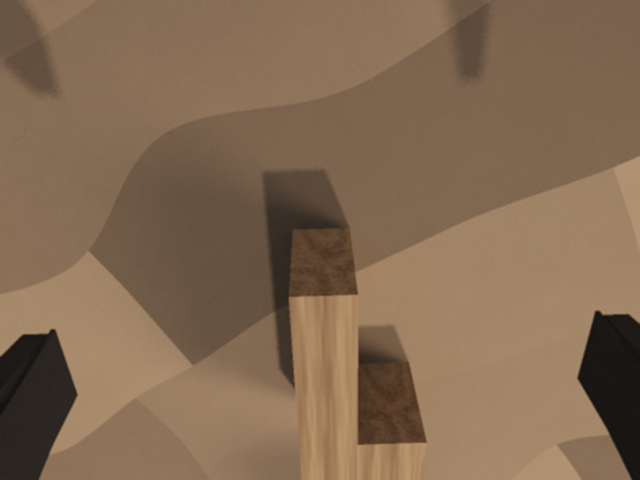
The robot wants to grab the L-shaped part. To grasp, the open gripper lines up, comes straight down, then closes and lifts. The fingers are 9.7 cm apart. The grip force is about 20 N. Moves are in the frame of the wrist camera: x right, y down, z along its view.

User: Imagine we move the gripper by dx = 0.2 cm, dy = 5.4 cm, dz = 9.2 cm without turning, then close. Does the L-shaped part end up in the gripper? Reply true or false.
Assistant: false
